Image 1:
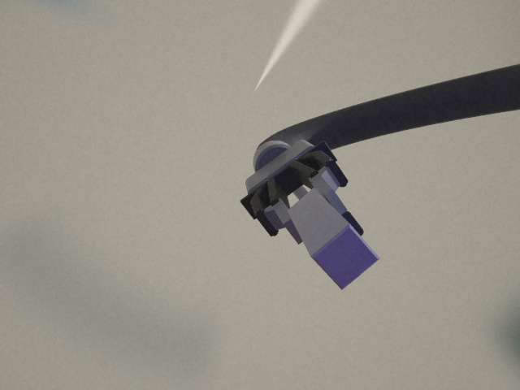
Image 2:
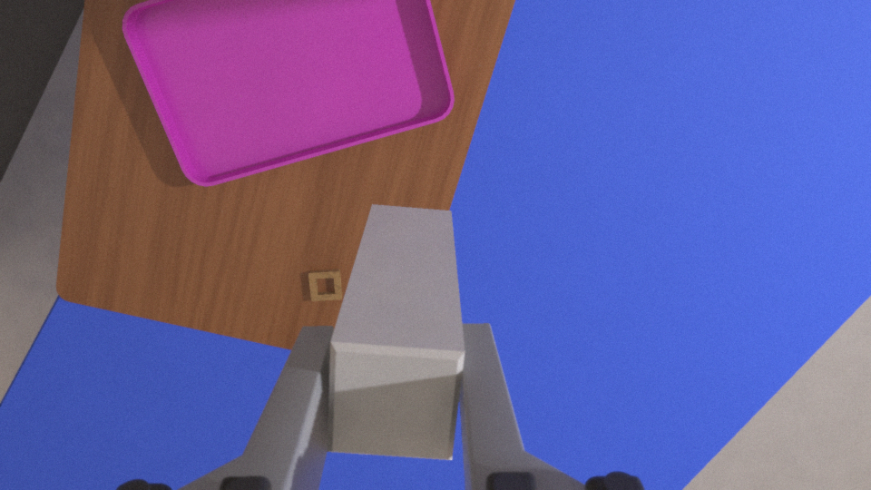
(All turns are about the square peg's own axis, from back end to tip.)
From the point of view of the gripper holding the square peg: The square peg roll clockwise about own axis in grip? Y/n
yes
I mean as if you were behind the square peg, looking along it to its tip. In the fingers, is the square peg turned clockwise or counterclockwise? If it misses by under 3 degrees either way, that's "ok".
clockwise
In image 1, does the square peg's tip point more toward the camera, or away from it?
toward
